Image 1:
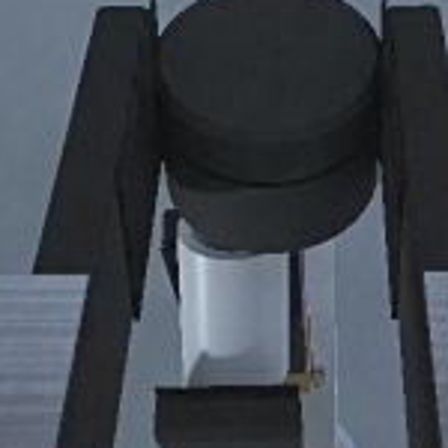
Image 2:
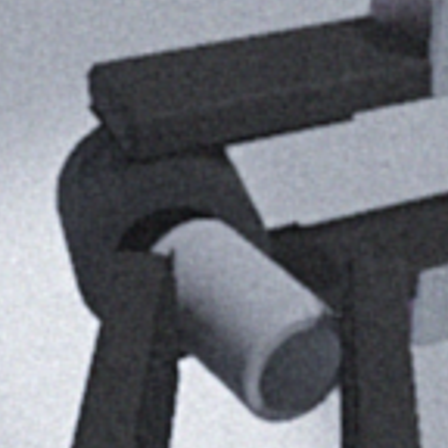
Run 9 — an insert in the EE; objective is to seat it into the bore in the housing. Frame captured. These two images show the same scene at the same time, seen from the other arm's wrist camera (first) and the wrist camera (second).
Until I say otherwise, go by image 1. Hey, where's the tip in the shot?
(232, 227)
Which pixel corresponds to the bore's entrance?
(272, 168)
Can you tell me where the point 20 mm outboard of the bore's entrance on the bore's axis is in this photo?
(275, 250)
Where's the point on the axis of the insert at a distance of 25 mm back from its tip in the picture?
(235, 353)
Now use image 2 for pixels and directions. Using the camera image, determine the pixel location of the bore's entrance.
(173, 262)
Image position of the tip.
(192, 274)
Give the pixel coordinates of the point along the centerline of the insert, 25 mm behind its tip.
(286, 358)
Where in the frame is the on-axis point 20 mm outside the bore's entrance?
(201, 334)
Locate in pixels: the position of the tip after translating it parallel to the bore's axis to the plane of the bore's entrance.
(173, 227)
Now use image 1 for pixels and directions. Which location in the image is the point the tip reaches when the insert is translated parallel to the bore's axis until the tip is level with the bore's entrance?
(228, 170)
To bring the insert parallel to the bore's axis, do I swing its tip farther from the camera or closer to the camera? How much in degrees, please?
closer, 18°
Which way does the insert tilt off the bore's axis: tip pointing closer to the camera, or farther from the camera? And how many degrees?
farther, 18°
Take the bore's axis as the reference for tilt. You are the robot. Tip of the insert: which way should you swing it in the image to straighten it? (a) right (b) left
b
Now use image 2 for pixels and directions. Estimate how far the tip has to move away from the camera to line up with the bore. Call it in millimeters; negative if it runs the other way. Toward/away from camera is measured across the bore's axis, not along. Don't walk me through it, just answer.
6
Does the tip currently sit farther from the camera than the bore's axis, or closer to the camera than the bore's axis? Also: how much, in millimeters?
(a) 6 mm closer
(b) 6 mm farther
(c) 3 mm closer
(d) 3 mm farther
a
